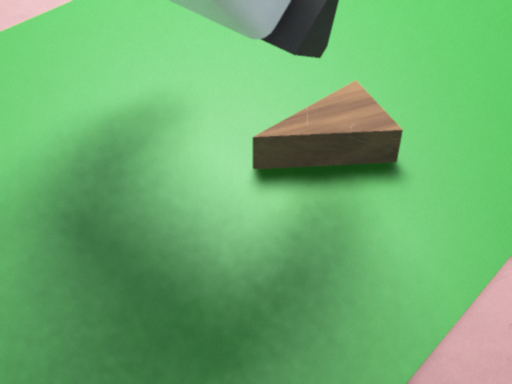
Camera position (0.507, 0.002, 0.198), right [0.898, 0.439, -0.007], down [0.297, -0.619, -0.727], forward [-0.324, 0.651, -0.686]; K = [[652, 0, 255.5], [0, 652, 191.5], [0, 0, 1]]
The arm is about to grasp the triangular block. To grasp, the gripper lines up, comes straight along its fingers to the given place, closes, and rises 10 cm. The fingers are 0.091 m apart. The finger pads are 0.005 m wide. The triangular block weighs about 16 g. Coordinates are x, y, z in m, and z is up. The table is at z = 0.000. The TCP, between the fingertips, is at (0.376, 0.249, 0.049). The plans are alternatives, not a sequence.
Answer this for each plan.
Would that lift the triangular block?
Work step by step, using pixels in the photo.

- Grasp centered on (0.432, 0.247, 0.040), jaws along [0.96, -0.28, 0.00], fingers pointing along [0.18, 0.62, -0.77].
Open fingertips: (272, 27) and (436, 100)
Their height above the table: 0.040 m
Way in: clear.
Between the pads: nothing. They close 0.025 m short of it.
Answer: No.

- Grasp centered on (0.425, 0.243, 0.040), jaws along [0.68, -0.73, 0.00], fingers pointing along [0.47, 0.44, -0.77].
Open fingertips: (296, 15) and (372, 121)
Their height above the table: 0.040 m
Way in: clear.
Between the pads: nothing. They close 0.025 m short of it.
Answer: No.
